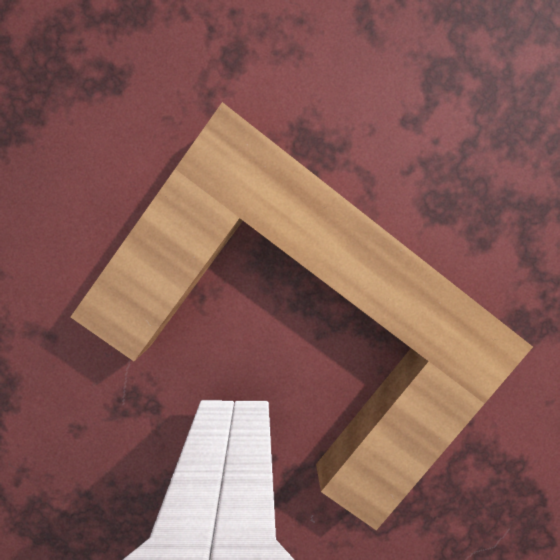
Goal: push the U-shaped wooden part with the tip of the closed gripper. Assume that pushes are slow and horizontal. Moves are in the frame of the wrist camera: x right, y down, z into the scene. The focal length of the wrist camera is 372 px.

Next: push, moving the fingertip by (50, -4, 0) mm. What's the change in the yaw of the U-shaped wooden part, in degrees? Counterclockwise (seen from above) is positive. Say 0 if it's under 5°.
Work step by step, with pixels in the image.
The push goes from (234, 425) to (417, 411).
In the image, it goes mostly right.
The center of mass is at (319, 305).
The push's line passes below the center of mass.
Pushing right, below the center of mass, turns it counterclockwise.
Answer: 23

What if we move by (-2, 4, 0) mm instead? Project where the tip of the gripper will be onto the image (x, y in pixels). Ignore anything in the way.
(228, 438)
